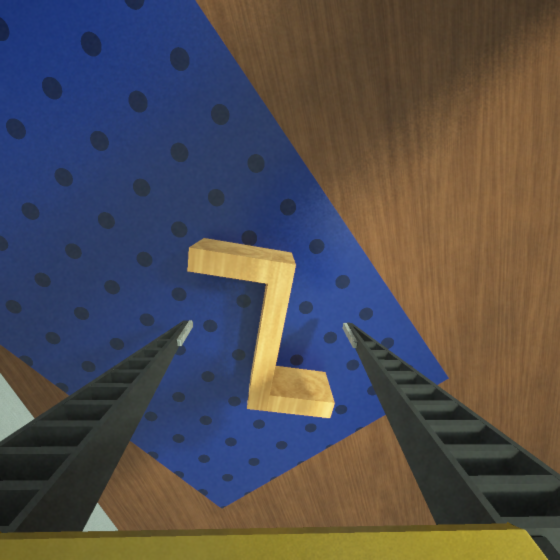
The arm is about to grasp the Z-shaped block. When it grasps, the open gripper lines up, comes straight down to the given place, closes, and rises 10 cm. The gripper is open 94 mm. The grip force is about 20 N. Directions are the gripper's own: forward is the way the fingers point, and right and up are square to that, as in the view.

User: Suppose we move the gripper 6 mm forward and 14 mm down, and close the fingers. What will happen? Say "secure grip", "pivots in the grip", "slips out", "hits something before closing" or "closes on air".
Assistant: secure grip

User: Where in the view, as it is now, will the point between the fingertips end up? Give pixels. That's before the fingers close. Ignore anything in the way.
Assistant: [268, 338]

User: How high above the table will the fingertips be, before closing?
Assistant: 29 mm

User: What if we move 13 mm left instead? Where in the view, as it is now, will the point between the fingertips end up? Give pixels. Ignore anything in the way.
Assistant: [248, 324]

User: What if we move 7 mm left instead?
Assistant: [258, 324]

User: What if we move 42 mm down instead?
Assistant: [267, 379]

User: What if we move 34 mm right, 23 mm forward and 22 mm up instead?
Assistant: [318, 281]
